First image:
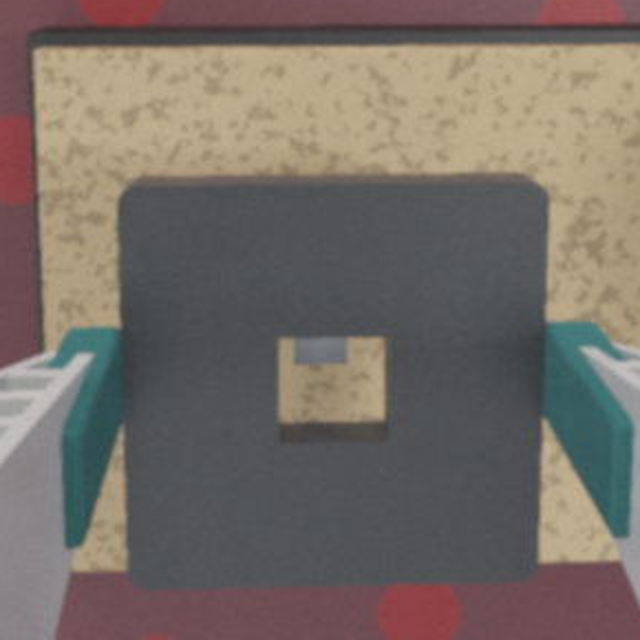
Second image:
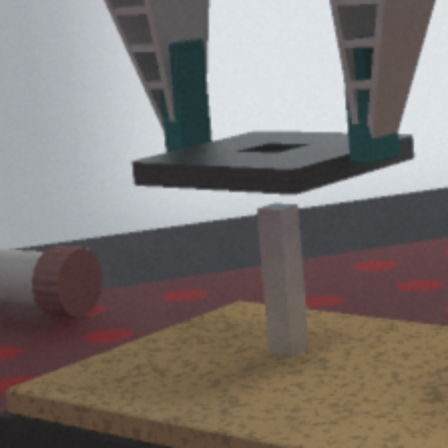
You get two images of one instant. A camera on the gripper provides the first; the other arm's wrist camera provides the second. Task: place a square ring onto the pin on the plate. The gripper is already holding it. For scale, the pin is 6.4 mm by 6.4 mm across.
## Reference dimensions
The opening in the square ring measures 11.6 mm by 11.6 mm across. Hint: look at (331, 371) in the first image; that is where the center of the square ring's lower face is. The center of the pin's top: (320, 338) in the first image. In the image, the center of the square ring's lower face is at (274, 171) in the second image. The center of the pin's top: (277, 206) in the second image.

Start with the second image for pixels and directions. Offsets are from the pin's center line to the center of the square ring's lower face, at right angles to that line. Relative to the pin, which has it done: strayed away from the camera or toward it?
toward
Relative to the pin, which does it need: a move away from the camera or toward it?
away
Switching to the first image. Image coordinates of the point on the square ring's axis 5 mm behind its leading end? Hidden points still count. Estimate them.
(334, 389)
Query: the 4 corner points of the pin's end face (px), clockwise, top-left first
(293, 312), (347, 312), (347, 364), (293, 364)
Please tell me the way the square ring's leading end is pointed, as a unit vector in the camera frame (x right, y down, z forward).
[-0.03, -0.15, 0.99]
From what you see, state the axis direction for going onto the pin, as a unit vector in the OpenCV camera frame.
[-0.03, -0.15, 0.99]
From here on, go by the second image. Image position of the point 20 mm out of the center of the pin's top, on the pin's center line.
(269, 116)
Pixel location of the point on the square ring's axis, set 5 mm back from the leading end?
(273, 149)
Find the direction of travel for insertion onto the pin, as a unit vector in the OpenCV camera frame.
[0.09, 0.99, 0.11]
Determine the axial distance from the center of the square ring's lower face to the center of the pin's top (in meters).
0.0079 m
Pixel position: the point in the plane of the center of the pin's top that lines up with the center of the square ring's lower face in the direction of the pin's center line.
(277, 207)
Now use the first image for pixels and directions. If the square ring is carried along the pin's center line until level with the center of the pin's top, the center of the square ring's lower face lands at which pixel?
(328, 346)
